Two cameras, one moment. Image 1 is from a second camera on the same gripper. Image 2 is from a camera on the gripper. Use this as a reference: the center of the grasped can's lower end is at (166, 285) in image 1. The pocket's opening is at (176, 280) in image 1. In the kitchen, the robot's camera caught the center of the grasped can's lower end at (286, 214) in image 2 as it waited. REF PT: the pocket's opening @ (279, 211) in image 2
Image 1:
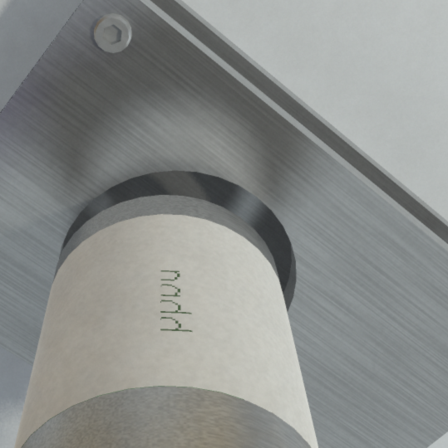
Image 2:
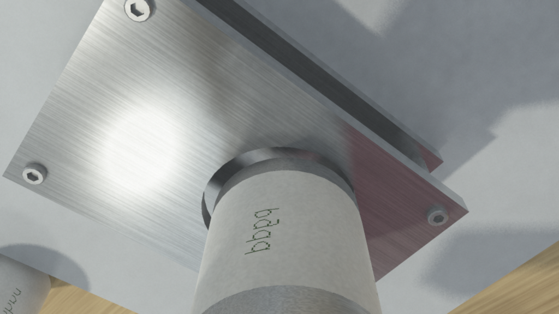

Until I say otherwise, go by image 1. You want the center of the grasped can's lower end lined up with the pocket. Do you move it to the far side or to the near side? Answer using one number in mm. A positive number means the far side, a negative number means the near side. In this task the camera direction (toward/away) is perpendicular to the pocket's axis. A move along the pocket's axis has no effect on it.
-0.1
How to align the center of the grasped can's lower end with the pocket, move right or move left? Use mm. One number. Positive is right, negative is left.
1.6
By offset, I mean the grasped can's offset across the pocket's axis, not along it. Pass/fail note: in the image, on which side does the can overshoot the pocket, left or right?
Left
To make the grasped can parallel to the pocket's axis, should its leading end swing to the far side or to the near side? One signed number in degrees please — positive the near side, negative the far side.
-4
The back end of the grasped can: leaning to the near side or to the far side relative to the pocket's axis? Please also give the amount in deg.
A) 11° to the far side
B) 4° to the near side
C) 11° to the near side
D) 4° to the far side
D
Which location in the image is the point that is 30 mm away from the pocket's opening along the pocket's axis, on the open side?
(176, 412)
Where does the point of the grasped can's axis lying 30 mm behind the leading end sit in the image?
(166, 434)
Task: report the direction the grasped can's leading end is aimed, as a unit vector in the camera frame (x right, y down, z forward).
[0.00, -0.50, 0.86]
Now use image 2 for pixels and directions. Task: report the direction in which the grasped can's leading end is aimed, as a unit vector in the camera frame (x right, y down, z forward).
[0.00, -0.50, 0.86]
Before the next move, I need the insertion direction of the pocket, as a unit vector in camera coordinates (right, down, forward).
[-0.02, -0.57, 0.82]
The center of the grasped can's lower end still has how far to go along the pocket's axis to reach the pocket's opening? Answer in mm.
1.3 mm
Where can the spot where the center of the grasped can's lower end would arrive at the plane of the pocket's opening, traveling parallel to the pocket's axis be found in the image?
(286, 211)
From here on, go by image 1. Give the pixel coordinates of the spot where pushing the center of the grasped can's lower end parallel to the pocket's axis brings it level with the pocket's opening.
(166, 280)
